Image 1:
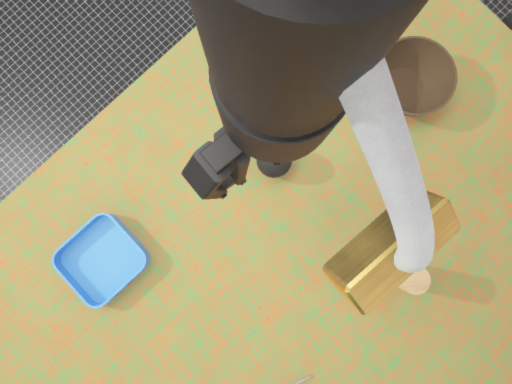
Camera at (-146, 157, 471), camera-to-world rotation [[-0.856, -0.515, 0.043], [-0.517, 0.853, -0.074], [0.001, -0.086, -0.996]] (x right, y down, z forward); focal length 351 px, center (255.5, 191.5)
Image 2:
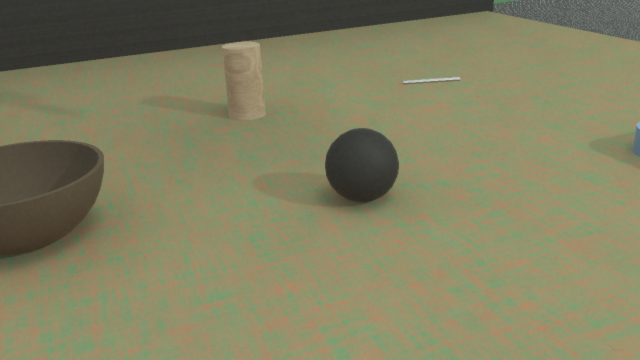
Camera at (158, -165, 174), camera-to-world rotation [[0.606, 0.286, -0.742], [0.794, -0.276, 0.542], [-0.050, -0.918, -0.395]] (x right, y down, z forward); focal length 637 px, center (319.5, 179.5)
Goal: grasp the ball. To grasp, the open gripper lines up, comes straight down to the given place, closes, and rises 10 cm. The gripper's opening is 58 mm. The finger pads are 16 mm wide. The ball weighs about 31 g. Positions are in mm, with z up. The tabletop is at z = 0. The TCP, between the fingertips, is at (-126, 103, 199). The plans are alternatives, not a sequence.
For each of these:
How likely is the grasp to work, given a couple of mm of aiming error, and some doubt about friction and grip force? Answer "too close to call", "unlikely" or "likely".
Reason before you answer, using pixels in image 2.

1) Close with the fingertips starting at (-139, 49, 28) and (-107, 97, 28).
Open fingertips: (314, 164) and (407, 157)
Their height above the table: 28 mm
Way in: clear.
The fingers overlap it by 19 mm from their tips.
Width at the pads: 44 mm
Once gripped, the pads press on it about 10° from head-on.
Weight: about 31 g
Center of mass: (361, 165), 4 mm horizontally from the middle of where it's gripped
The pads can hold that.
Answer: likely

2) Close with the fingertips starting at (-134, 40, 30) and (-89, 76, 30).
Open fingertips: (307, 167) and (404, 171)
Their height above the table: 30 mm
Way in: clear.
The fingers overlap it by 11 mm from their tips.
They meet a corner or a slope.
That's too steep for friction to hold.
Answer: unlikely

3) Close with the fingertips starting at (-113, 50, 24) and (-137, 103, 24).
Open fingertips: (342, 181) and (381, 149)
Their height above the table: 24 mm
Way in: clear.
The fingers overlap it by 23 mm from their tips.
Width at the pads: 46 mm
Once gripped, the pads press on it head-on.
Weight: about 31 g
Center of mass: (361, 165), 1 mm horizontally from the middle of where it's gripped
The pads can hold that.
Answer: likely

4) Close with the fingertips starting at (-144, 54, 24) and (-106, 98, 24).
Open fingertips: (316, 164) and (409, 162)
Their height above the table: 24 mm
Way in: clear.
The fingers overlap it by 22 mm from their tips.
Width at the pads: 46 mm
Once gripped, the pads press on it head-on.
Weight: about 31 g
Center of mass: (361, 165), 1 mm horizontally from the middle of where it's gripped
The pads can hold that.
Answer: likely
